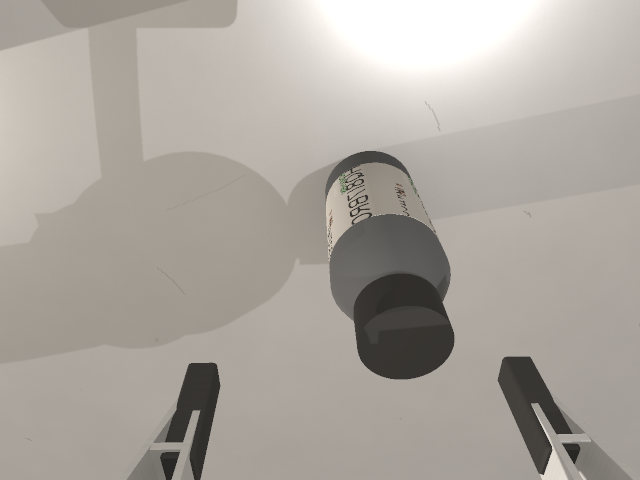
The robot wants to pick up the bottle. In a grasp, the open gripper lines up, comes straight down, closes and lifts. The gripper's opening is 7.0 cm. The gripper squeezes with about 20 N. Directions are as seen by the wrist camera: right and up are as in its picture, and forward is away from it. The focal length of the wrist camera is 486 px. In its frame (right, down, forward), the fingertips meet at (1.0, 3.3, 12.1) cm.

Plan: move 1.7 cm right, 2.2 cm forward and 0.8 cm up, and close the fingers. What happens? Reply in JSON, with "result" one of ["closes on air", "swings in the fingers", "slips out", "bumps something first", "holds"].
{"result": "holds"}

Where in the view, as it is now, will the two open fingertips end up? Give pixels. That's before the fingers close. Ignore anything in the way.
(293, 325) and (530, 320)

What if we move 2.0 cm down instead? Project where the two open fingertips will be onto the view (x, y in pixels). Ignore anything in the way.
(219, 453) and (499, 447)
